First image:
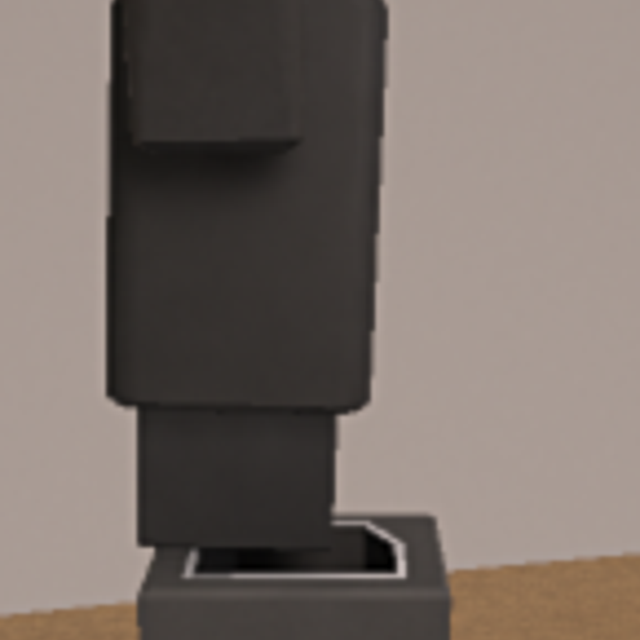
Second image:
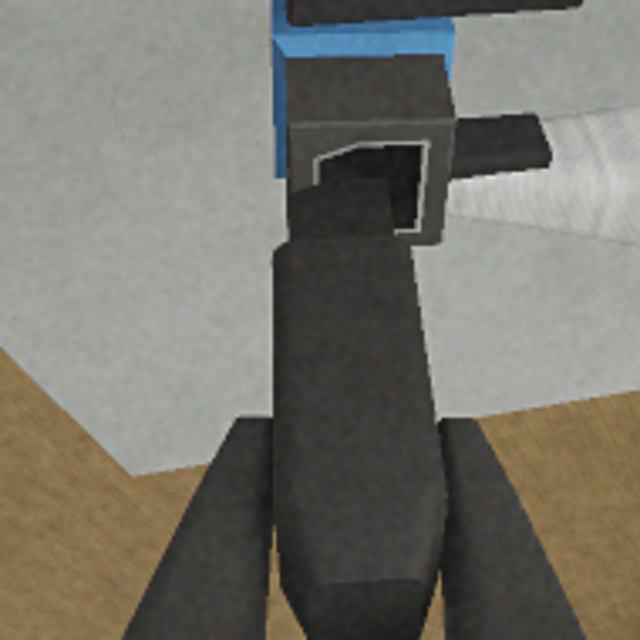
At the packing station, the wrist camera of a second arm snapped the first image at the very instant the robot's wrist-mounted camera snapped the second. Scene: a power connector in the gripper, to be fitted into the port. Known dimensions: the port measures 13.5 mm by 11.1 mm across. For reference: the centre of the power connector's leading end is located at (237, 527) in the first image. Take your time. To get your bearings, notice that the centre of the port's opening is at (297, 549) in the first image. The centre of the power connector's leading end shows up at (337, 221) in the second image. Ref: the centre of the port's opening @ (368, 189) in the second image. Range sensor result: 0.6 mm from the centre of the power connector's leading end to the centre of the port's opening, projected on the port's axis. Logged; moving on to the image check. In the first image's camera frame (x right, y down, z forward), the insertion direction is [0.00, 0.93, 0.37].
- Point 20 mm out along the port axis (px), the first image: (295, 259)
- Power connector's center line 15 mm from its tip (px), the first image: (242, 317)
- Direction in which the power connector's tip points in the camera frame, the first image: [-0.04, 0.93, 0.38]
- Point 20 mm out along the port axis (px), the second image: (384, 347)
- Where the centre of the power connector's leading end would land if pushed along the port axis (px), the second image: (337, 217)
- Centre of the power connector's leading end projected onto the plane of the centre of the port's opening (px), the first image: (237, 535)

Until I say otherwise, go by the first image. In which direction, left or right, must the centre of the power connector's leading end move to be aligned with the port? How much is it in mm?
Right, 4.1 mm

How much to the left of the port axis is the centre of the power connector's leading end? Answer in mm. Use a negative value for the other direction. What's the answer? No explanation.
4.1

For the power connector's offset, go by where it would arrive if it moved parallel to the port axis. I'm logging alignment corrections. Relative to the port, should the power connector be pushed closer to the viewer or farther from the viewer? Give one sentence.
It should be pushed closer to the viewer.

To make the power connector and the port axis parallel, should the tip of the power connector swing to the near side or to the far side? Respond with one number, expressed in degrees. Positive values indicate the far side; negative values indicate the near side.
-0.2

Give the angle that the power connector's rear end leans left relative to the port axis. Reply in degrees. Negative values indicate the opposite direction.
-2.3

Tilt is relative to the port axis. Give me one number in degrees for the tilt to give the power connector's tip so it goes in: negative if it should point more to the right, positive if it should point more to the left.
-2.3°

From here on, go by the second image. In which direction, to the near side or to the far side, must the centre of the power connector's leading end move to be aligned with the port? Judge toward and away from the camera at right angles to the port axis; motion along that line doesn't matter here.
Near side

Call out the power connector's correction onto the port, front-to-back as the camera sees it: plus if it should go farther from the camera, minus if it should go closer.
-4.0 mm
